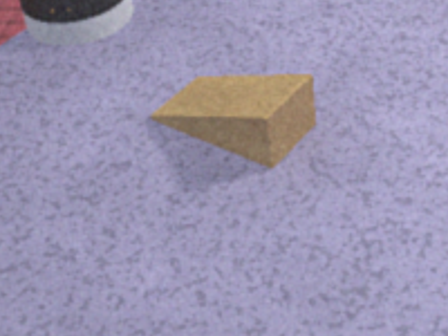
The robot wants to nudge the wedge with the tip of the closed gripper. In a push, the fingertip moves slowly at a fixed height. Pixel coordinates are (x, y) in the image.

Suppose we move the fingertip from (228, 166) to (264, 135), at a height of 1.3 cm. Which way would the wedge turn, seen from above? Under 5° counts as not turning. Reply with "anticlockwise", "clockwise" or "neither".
anticlockwise
